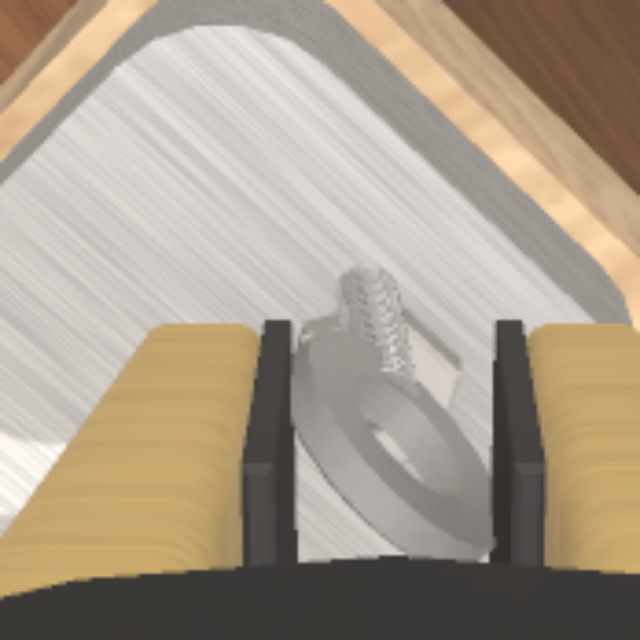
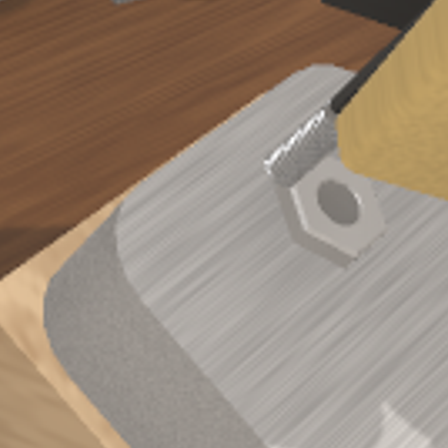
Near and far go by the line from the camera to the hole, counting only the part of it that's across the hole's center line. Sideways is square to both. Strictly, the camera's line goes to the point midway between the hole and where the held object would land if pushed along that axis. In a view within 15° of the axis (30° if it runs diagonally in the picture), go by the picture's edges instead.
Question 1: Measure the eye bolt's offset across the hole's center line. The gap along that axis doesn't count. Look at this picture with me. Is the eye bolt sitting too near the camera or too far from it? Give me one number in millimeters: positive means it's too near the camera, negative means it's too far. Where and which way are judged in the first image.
+8.6 mm
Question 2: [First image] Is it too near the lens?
Yes
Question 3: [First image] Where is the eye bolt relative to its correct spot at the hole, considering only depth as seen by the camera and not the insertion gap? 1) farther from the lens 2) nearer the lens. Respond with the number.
2
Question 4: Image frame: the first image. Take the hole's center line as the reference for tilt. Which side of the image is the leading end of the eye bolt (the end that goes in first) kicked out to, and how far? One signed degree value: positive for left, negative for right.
6°
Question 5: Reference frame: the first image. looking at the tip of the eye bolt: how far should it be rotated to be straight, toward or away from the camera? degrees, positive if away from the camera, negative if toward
+8°
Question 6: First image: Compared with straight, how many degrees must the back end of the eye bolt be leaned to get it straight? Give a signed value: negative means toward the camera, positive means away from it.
-8°
